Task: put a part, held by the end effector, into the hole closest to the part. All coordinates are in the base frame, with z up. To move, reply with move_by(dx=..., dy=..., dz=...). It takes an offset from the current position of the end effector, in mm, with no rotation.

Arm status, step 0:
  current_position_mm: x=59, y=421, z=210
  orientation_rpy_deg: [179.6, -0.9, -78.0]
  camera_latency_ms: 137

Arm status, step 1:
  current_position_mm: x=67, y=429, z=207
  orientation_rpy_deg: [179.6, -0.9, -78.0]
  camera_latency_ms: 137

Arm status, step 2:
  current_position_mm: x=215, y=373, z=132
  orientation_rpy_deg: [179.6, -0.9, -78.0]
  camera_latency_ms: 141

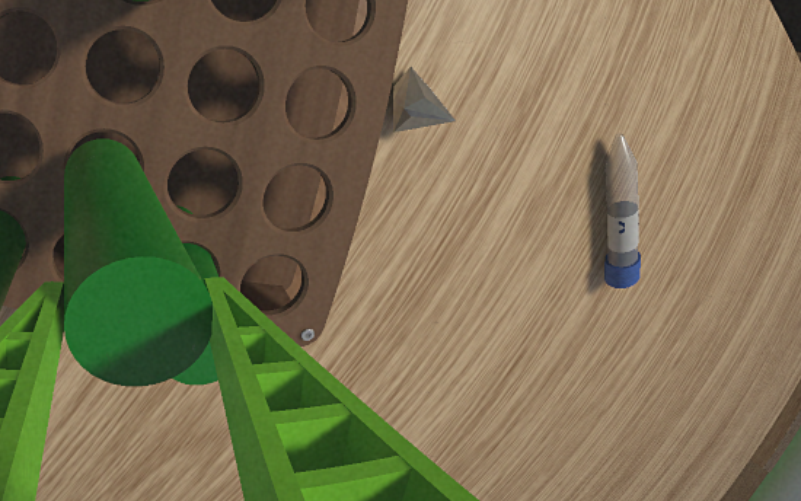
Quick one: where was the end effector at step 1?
x=67, y=429, z=207
